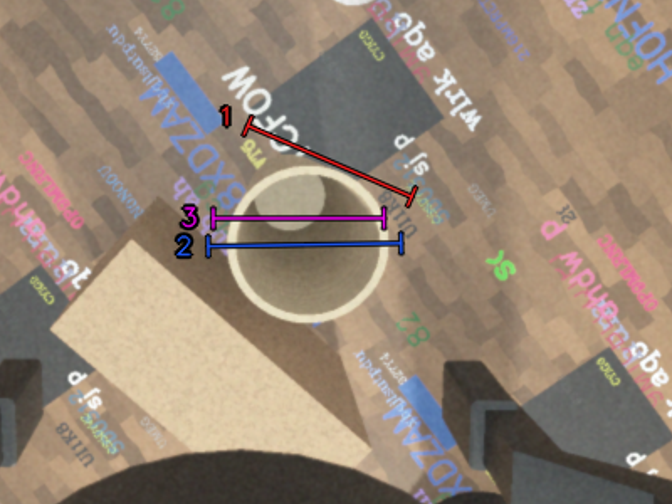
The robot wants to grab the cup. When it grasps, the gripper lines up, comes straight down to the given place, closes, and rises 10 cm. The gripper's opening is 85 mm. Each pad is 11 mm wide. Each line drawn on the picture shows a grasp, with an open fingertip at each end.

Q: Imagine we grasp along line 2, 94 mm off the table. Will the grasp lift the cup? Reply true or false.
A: true
